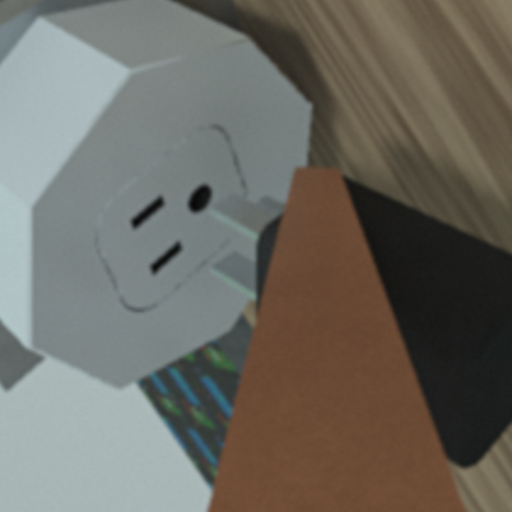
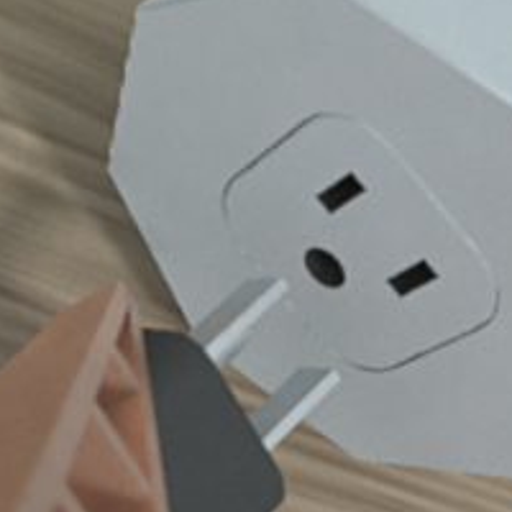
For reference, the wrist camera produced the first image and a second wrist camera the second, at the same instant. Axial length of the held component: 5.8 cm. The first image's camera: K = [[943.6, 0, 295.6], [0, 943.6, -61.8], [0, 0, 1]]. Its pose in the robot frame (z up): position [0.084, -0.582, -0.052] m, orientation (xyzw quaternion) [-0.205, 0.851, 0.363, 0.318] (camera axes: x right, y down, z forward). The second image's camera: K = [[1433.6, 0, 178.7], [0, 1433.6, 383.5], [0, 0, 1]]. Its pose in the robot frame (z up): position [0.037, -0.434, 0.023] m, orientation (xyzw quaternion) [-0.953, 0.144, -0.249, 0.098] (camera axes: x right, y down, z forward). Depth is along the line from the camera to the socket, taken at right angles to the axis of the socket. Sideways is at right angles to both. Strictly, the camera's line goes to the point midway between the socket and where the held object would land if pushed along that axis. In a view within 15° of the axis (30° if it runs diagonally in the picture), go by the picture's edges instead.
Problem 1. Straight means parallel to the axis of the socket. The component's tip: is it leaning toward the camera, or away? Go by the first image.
toward

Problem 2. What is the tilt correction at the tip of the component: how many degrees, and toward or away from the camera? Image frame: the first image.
2.8° away from the camera

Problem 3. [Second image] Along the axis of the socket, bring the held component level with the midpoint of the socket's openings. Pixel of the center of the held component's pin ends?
(321, 272)

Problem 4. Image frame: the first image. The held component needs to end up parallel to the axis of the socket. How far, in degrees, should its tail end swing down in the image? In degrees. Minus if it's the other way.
4.2

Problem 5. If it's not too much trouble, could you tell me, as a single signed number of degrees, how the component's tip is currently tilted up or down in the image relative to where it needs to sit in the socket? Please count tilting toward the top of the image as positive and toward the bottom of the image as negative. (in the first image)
-4.2°

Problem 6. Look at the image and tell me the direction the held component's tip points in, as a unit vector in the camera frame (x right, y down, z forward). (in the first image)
[-0.75, -0.21, 0.62]

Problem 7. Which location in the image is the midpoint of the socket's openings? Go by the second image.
(351, 251)

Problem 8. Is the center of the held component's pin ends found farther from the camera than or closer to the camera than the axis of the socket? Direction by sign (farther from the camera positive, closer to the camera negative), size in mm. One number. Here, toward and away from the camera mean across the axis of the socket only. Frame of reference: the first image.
2.5

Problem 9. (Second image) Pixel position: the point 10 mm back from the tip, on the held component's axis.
(212, 379)

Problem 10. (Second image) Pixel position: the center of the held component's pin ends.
(267, 326)

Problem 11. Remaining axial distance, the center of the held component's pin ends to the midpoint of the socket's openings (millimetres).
11.2 mm

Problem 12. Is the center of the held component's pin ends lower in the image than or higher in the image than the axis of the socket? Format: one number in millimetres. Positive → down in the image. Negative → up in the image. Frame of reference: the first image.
-6.3

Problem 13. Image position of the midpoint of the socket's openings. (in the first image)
(177, 218)

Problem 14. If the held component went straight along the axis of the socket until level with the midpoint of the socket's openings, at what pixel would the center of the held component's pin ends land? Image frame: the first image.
(203, 194)

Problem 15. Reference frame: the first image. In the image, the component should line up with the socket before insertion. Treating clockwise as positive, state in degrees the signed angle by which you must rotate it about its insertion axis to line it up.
-17.7°

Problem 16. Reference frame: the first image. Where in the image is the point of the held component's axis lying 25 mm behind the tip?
(344, 277)

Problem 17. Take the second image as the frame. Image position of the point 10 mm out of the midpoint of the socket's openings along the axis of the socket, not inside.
(302, 301)

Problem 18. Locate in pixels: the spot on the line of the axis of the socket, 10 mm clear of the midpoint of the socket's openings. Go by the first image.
(210, 241)

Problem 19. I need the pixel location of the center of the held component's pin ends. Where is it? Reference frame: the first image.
(240, 220)
